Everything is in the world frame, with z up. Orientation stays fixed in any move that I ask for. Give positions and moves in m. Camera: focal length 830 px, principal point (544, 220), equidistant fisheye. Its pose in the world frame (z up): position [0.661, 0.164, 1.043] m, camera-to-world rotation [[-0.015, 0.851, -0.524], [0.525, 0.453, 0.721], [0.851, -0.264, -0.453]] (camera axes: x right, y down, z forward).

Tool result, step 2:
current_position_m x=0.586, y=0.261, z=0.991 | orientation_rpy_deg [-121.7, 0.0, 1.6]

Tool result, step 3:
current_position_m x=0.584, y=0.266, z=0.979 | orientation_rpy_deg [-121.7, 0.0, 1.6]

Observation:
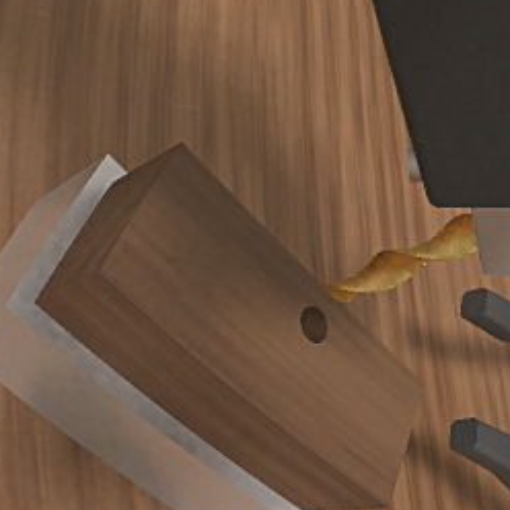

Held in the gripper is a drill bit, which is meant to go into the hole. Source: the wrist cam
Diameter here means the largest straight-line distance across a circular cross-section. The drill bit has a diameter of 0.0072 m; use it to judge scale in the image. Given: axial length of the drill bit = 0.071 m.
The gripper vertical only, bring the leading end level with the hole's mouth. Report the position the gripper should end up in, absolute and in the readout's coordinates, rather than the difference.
x=0.584, y=0.266, z=0.960
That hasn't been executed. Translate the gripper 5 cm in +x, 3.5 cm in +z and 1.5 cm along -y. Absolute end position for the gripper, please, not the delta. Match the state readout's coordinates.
x=0.634, y=0.251, z=1.014
